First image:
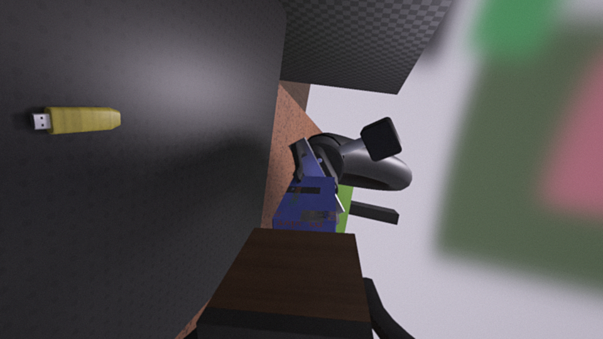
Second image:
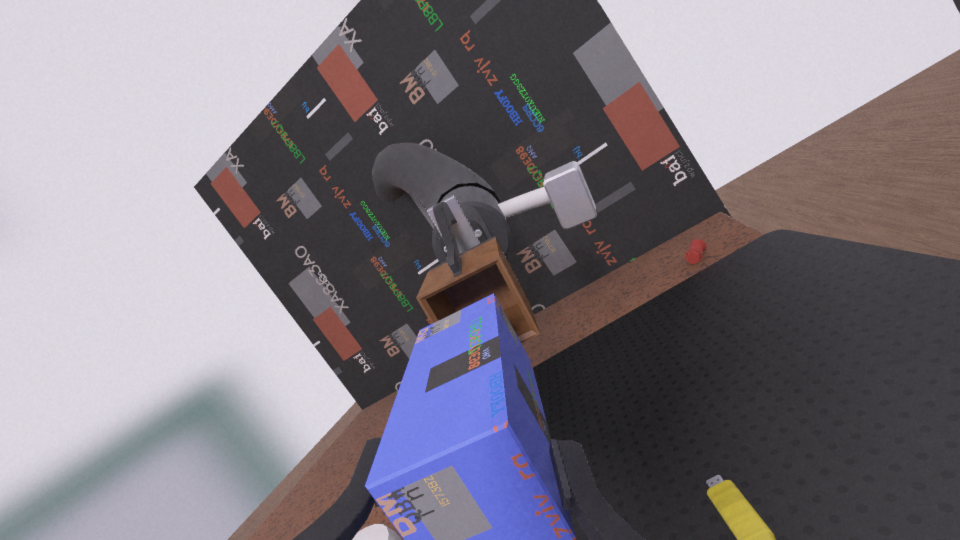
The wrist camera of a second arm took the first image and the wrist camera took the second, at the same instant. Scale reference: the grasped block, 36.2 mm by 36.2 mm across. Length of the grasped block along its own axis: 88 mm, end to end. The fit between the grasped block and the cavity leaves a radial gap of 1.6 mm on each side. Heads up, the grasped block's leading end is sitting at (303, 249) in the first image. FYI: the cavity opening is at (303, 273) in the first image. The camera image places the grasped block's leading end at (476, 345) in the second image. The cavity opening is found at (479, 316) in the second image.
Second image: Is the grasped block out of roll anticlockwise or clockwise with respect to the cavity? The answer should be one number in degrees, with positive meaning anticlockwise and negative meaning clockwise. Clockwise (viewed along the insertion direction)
0

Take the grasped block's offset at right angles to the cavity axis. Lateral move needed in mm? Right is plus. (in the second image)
1 mm

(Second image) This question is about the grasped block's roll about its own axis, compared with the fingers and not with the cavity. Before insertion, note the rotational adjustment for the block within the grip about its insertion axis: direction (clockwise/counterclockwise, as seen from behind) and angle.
Clockwise, 29°

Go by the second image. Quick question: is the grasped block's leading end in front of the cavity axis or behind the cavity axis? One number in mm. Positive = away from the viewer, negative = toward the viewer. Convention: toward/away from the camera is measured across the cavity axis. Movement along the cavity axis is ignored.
+4

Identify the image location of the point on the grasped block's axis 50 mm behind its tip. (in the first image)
(310, 212)

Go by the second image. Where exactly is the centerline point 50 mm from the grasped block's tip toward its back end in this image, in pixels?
(474, 414)

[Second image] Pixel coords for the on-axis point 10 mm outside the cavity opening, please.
(479, 324)

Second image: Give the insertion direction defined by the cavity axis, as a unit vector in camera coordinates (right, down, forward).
[0.00, -0.26, 0.96]

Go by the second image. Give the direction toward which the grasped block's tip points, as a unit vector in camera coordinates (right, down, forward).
[0.00, -0.26, 0.97]

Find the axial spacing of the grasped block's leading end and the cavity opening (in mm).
25 mm

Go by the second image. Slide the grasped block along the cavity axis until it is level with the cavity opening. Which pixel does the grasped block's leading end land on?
(476, 323)

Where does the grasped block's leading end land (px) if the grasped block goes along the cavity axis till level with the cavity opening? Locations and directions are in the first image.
(298, 278)

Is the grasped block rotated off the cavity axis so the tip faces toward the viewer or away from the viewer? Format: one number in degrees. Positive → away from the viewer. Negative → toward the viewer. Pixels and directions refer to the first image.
0
